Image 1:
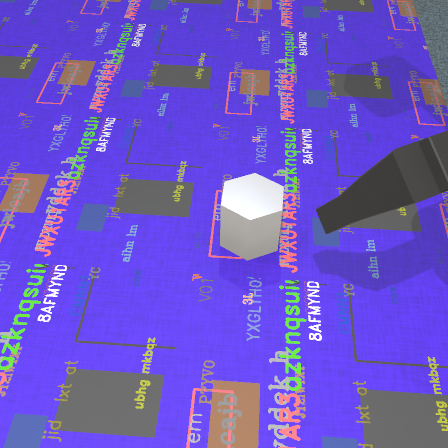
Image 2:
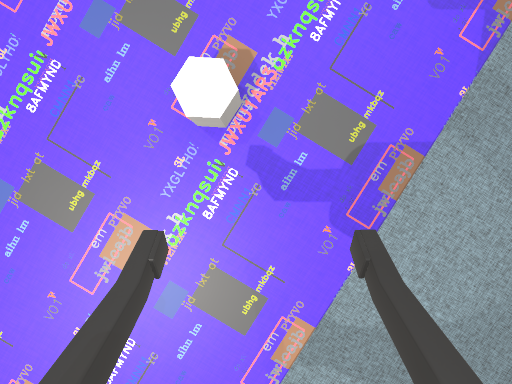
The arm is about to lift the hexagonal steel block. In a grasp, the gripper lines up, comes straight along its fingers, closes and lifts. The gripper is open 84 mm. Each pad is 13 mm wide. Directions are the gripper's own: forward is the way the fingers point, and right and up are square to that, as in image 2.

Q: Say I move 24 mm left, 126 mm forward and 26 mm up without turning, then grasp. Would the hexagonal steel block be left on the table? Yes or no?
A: No

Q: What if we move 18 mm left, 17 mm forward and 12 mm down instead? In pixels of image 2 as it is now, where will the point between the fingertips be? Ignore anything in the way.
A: (225, 231)

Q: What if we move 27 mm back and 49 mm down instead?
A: (259, 350)

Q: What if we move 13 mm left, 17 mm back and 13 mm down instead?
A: (229, 289)

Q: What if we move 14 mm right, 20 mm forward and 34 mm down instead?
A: (282, 255)
